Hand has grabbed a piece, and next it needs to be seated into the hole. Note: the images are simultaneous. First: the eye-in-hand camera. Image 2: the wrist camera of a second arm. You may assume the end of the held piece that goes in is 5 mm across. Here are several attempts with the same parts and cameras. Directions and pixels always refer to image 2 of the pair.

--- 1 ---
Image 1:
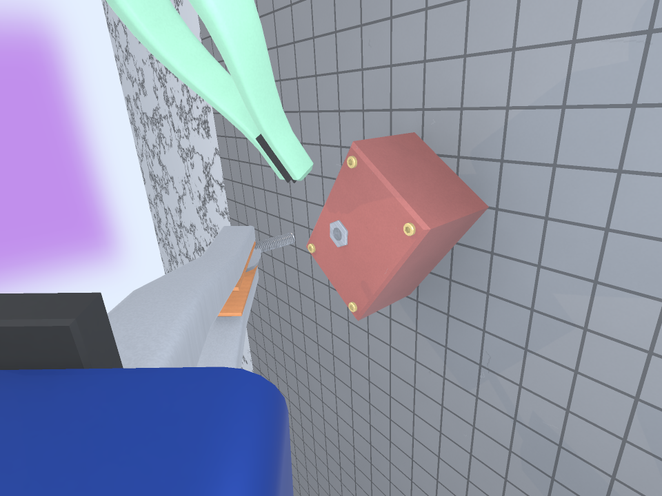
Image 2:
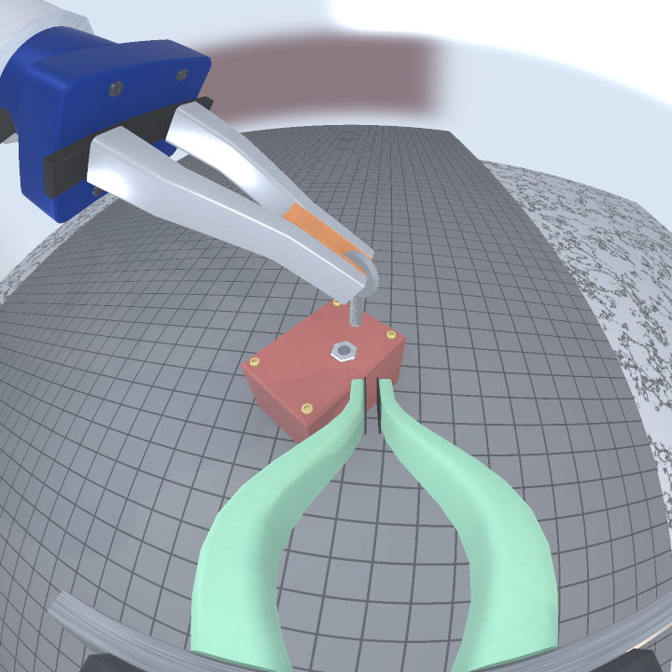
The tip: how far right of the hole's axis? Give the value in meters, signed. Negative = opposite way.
+0.0050

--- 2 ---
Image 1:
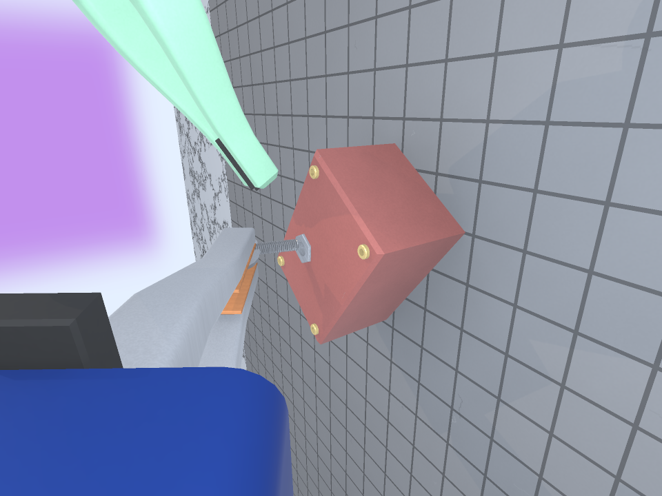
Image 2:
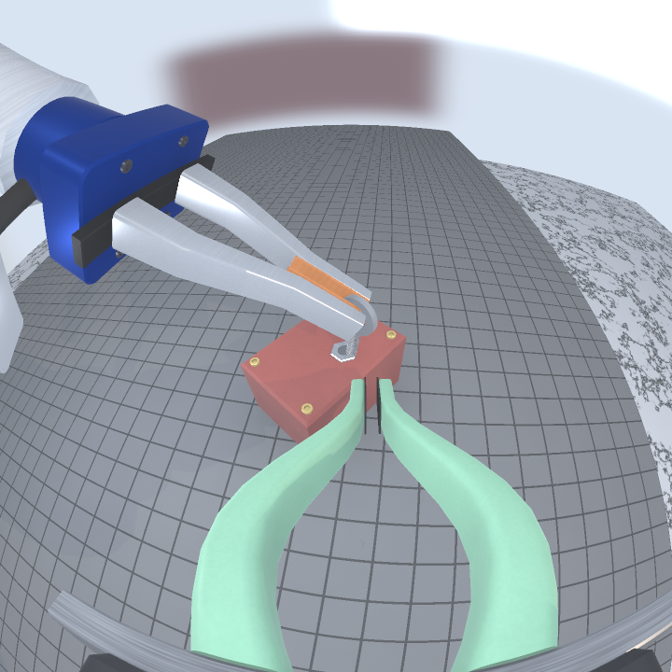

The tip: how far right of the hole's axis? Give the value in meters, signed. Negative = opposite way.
+0.0032

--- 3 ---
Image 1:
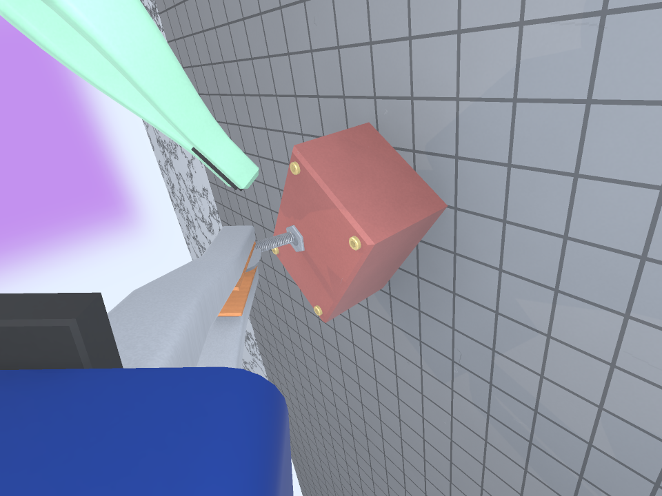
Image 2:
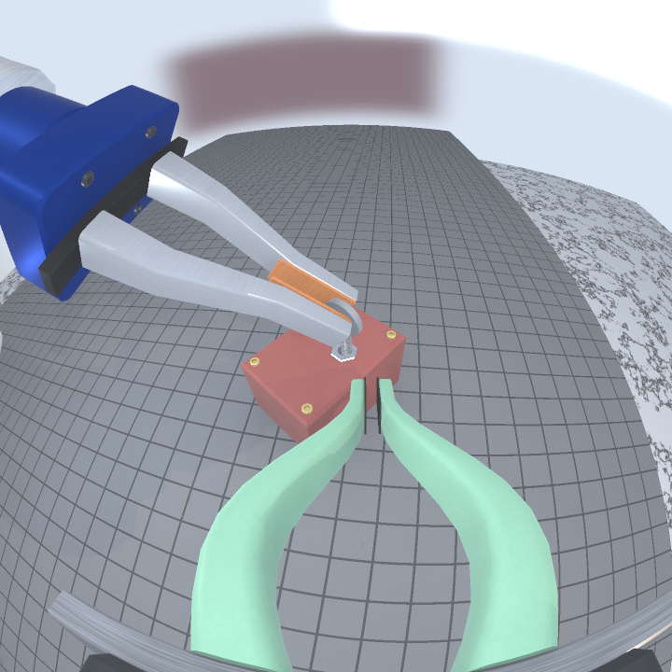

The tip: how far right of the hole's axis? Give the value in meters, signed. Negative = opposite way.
+0.0012

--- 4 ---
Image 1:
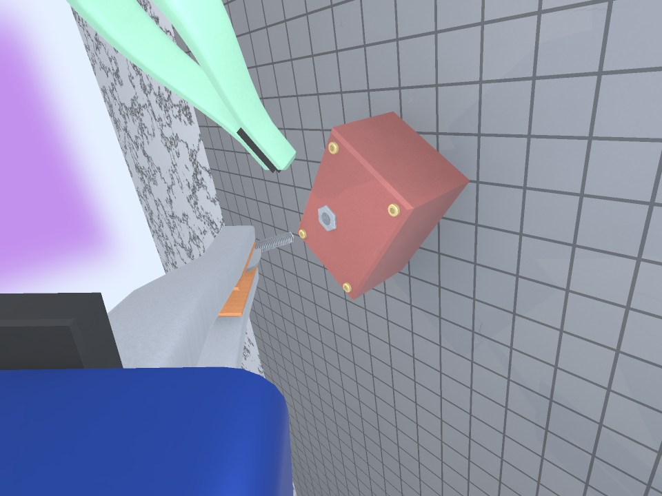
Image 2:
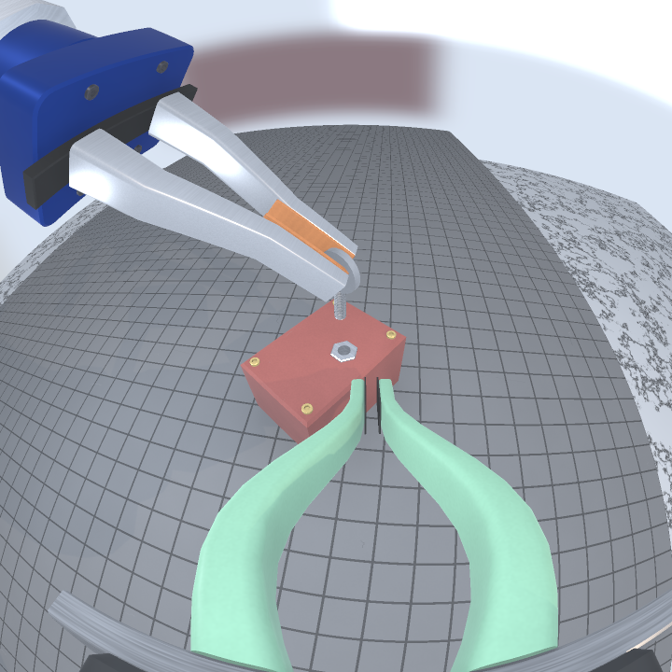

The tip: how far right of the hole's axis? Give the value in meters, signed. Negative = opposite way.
-0.0011

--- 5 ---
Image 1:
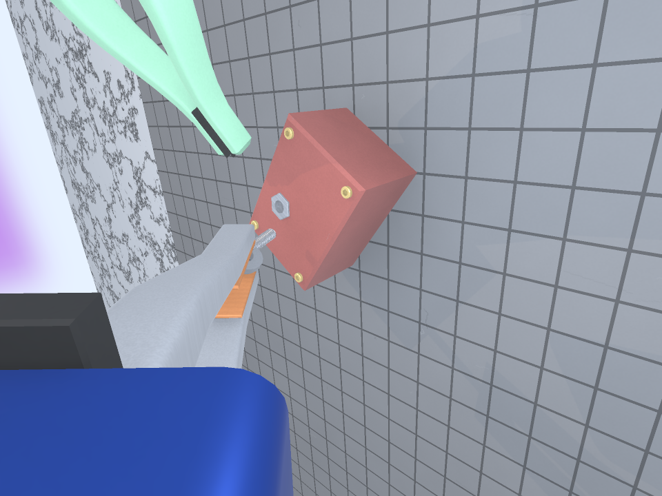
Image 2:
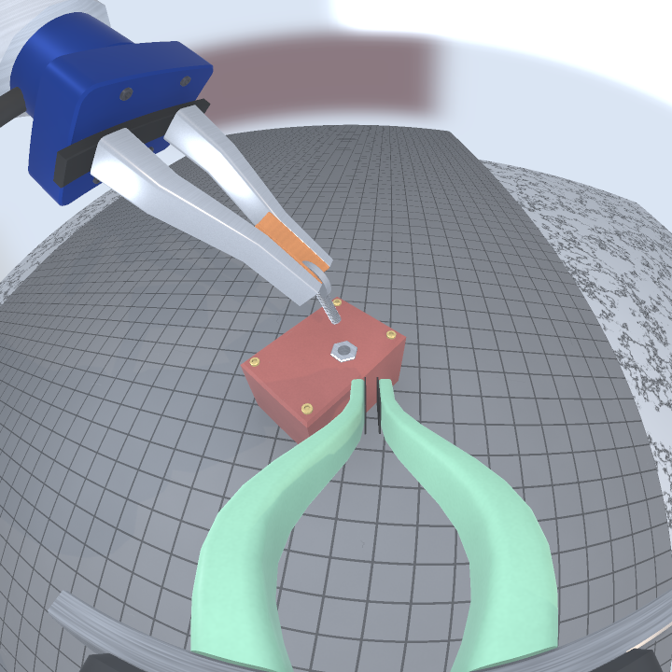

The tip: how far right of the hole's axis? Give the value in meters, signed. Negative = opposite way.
-0.0029
